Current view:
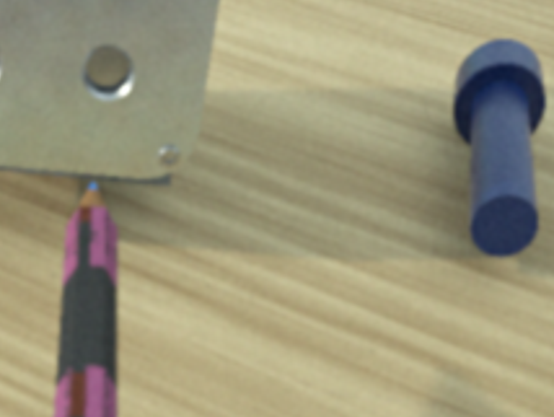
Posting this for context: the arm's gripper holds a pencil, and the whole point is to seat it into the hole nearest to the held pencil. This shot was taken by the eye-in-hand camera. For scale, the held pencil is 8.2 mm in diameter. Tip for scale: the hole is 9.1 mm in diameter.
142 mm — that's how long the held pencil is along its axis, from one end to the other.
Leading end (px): (93, 185)
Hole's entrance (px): (107, 72)
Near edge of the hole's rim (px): (107, 48)
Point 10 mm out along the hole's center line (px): (108, 91)
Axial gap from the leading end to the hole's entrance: 4.74 cm
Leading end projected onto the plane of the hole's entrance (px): (90, 81)
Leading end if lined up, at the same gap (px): (113, 176)
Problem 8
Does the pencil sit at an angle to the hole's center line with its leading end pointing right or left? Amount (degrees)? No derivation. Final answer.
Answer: Right, 1 degree
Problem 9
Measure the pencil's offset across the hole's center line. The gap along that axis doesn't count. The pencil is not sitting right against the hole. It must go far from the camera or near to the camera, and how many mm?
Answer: Near to the camera, by 1.4 mm.
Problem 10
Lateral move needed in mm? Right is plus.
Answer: 3.5 mm
